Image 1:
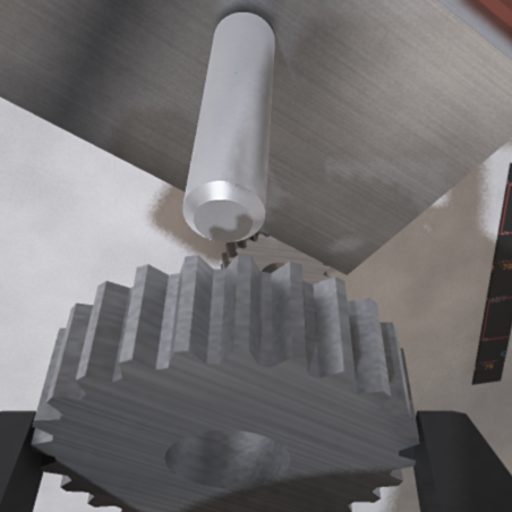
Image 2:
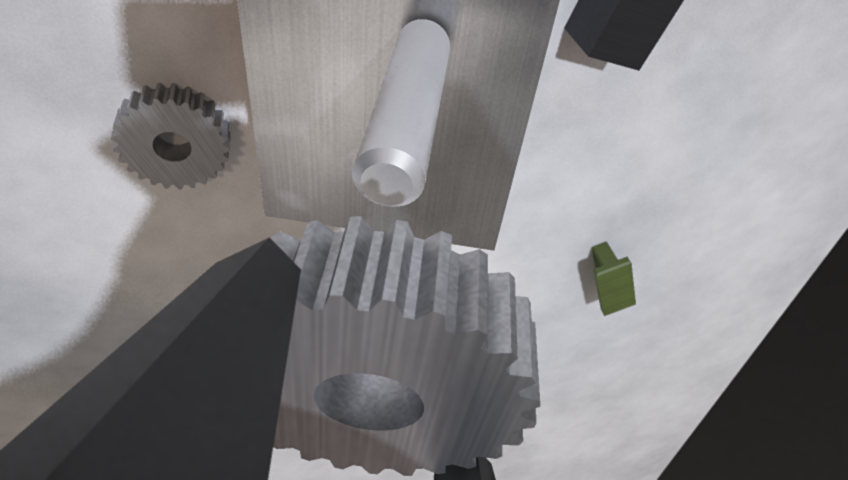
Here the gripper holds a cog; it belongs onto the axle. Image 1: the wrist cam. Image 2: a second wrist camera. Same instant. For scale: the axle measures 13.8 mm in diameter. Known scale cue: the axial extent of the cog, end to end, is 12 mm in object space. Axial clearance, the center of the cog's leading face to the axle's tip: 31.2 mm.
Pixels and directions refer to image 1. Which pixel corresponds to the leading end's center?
[231, 373]

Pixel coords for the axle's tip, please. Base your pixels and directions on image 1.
[223, 221]

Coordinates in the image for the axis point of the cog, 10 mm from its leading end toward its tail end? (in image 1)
[228, 443]

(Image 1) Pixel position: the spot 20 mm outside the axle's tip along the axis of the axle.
[211, 317]

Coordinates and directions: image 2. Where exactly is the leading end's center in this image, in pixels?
[381, 328]

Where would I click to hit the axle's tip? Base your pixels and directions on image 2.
[386, 184]

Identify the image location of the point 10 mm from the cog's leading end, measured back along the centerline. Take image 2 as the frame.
[371, 388]

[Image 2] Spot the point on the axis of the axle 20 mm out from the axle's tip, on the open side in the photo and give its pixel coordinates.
[366, 262]

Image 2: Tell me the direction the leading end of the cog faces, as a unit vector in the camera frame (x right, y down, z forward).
[0.09, -0.70, 0.71]

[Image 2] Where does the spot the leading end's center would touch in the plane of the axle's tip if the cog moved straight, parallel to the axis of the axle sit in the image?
[409, 195]

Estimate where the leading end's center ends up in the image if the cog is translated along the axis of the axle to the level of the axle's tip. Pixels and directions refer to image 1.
[245, 209]

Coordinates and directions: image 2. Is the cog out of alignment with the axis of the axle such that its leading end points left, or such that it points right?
left

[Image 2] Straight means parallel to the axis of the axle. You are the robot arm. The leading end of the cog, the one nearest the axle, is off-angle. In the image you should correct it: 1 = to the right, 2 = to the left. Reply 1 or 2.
1

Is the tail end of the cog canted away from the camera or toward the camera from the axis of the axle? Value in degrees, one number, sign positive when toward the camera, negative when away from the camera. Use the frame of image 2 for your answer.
-1

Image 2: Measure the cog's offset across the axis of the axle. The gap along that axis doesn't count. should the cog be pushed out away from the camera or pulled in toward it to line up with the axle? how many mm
pulled in toward the camera, 1.1 mm

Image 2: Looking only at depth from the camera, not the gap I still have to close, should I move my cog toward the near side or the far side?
Toward the near side.

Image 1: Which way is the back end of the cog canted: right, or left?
It's canted right.

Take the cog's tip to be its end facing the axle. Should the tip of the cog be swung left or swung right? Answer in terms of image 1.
It should be swung right.
